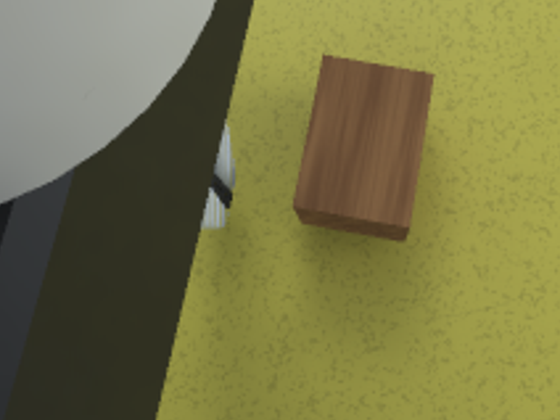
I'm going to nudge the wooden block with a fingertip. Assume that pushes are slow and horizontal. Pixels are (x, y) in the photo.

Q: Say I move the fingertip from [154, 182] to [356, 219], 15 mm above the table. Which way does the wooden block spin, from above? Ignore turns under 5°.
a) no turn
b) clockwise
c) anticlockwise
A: c
